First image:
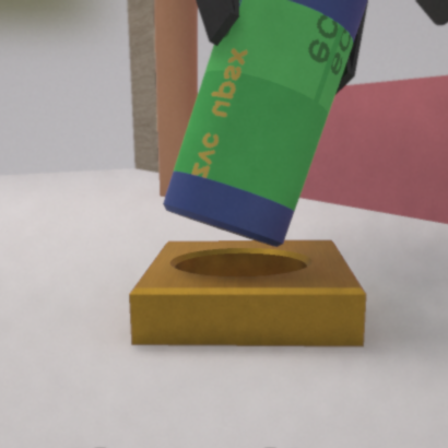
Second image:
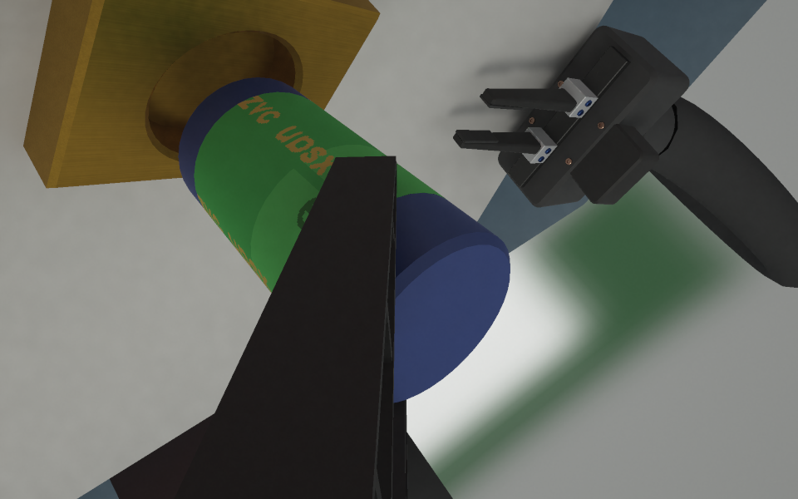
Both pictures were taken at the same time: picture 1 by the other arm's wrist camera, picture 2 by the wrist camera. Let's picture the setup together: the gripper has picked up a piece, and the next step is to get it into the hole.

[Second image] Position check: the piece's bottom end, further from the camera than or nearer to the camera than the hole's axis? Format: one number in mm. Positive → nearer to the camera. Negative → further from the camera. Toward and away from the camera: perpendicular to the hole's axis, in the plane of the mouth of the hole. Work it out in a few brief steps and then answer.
The second image: leading end at (250, 146), hole at (230, 103)
The first image: leading end at (221, 228), hole at (240, 260)
Let g be the gap along the axis, d the offset away from the second image's camera, and s the offset to the right in the second image
s ≈ -3.2 mm
In the second image it looks 15.2 mm out along the axis: 0.78 g + 0.63 d + 0.01 s = 15.2
In the first image it looks 12.6 mm out along the axis: 0.98 g - 0.15 d - 0.14 s = 12.6
Solving: g = 13.5 mm, d = 7.4 mm
So: -7.4

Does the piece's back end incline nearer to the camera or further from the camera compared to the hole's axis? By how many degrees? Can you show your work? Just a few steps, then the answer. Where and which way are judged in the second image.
If it were straight, the piece would be seen about 56° from end-on
It's seen about 36° from end-on
Its back end leans 56 - 36 = 20° nearer to the camera, so its leading end points further from the camera
So: nearer, 20°

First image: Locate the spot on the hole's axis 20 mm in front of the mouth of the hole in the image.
(240, 211)

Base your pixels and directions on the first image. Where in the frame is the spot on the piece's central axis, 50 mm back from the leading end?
(262, 104)

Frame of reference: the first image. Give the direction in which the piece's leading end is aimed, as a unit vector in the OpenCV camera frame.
[-0.31, 0.94, 0.13]

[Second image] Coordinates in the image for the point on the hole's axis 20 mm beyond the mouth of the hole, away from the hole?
(260, 144)

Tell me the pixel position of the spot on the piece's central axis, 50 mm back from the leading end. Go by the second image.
(327, 220)

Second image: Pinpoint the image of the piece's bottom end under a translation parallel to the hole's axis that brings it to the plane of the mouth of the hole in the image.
(230, 119)

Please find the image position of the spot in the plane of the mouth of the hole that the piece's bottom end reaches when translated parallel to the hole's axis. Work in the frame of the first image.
(221, 262)

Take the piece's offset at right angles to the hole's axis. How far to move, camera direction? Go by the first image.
3.1 mm away from the camera.

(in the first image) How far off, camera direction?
3.1 mm too close to the camera.
